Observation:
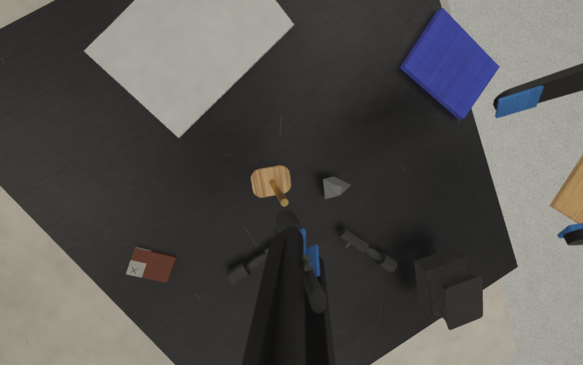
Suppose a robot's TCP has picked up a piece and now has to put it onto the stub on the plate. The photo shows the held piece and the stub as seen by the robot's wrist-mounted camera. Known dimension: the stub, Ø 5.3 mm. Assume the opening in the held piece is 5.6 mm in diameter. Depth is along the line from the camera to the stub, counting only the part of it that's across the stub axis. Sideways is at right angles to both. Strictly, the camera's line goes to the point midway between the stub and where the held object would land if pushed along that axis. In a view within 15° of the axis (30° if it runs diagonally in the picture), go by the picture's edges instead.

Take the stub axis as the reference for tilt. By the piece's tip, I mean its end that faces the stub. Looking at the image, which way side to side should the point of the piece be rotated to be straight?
Left

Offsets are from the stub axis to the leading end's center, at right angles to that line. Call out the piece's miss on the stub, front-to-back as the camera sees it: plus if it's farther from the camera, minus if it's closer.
+1.3 mm

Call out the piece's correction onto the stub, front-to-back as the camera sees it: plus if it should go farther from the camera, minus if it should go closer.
-1.3 mm

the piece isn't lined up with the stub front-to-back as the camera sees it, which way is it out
back, away from the camera

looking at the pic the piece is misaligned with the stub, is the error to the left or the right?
to the left

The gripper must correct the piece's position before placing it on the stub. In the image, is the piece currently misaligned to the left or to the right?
To the left

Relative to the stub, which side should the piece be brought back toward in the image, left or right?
Right
